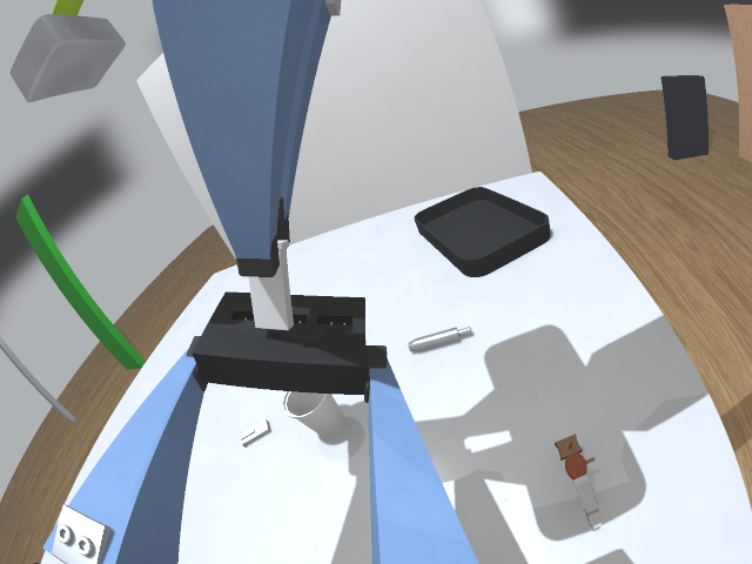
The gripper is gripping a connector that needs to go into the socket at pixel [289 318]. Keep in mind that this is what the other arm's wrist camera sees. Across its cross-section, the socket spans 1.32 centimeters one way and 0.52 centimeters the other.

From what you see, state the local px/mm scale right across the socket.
2.6
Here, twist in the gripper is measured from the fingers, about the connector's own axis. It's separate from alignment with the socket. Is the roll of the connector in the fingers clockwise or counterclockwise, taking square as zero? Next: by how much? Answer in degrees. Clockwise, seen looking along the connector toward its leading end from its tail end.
Clockwise, 10 deg
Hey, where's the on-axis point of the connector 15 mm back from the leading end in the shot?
[269, 285]
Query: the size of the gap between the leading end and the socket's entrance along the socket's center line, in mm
4.5 mm
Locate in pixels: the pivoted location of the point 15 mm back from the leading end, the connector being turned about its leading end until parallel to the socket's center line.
[268, 291]
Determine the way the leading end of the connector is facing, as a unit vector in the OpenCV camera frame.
[0.02, 0.96, 0.27]
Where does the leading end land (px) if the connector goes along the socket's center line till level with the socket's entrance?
[276, 336]
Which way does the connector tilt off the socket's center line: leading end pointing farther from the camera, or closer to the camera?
Closer
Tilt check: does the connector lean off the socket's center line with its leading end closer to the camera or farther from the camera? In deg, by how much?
Closer, 18 deg
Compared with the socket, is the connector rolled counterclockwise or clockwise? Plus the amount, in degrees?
Clockwise, 11 deg
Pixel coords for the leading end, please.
[274, 326]
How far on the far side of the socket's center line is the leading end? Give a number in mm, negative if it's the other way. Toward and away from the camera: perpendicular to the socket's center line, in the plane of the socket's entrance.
-8.9
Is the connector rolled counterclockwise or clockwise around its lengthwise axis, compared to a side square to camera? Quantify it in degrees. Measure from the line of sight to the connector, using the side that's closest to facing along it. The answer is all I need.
Clockwise, 29 deg
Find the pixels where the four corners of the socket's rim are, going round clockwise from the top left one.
[274, 313], [308, 314], [306, 323], [271, 321]
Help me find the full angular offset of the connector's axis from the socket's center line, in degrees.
18 deg
